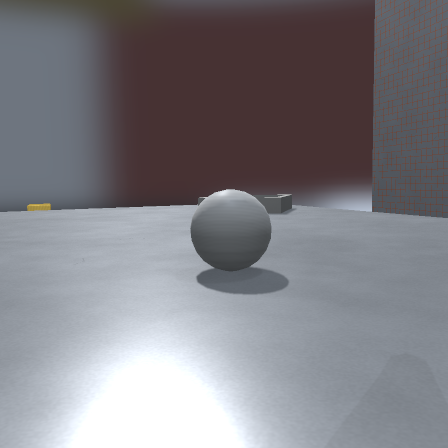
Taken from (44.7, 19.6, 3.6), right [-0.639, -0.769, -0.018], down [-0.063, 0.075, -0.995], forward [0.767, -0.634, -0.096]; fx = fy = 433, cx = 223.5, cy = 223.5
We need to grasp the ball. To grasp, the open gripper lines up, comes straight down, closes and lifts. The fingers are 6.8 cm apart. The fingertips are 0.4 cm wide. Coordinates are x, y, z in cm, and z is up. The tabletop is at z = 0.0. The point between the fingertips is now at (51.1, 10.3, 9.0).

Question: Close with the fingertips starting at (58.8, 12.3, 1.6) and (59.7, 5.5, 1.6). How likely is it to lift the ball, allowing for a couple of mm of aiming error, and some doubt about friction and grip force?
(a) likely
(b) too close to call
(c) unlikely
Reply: c
